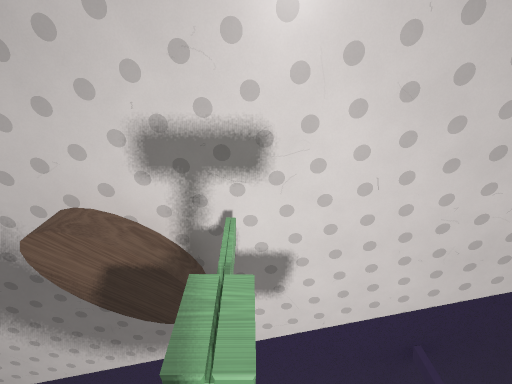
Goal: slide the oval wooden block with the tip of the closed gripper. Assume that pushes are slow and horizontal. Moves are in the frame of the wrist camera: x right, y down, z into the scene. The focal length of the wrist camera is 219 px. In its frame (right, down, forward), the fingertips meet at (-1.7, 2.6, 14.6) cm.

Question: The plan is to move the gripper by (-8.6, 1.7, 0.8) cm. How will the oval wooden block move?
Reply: It slides, and turns counterclockwise by about 25° (seen from above).

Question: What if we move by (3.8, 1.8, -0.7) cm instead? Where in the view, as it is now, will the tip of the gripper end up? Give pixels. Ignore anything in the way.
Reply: (290, 261)

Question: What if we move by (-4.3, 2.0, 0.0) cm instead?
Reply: (167, 261)

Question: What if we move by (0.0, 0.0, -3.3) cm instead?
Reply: (223, 242)

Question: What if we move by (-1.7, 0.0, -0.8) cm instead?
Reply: (203, 233)

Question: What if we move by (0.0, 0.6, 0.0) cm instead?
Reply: (231, 240)
